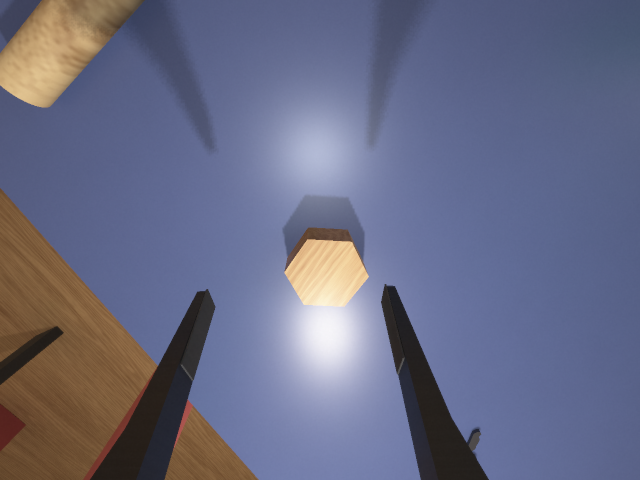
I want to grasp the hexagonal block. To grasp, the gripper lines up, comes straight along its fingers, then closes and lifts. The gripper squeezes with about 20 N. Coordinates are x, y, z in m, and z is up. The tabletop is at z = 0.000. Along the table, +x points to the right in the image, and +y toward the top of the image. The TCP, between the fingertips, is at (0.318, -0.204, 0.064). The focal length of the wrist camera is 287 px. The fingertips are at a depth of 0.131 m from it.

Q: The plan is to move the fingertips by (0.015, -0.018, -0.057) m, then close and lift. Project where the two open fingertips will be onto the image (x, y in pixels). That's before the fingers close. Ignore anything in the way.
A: (266, 272) and (383, 269)

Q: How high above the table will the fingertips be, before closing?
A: 0.007 m

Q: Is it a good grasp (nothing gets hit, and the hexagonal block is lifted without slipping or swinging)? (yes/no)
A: yes
